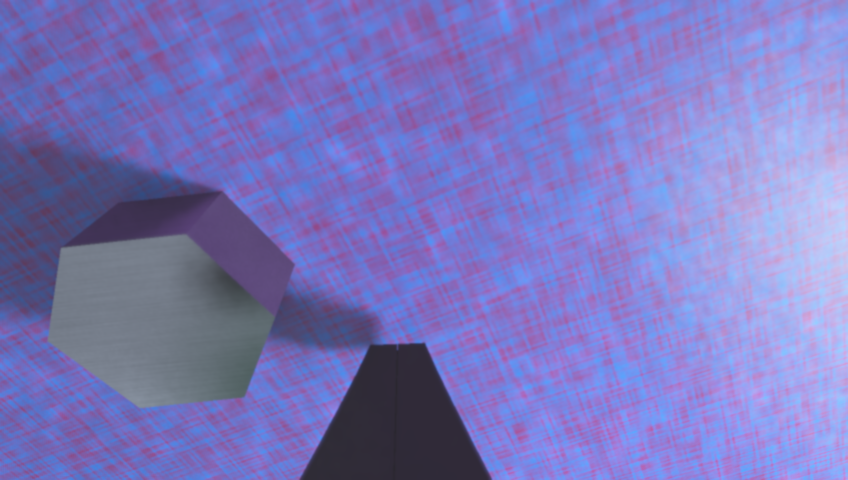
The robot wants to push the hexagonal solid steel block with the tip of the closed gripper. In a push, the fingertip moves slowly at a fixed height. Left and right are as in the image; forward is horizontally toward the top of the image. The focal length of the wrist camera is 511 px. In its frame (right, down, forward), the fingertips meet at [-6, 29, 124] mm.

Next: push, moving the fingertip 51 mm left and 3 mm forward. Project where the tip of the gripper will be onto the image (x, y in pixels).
[184, 352]

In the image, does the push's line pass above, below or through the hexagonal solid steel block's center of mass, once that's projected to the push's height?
Below it

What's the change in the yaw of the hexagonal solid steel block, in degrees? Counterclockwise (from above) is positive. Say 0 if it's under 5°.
-47

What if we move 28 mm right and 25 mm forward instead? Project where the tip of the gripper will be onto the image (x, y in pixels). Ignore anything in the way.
[521, 268]

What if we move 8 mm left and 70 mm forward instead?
[345, 54]

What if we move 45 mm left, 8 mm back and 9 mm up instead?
[205, 416]
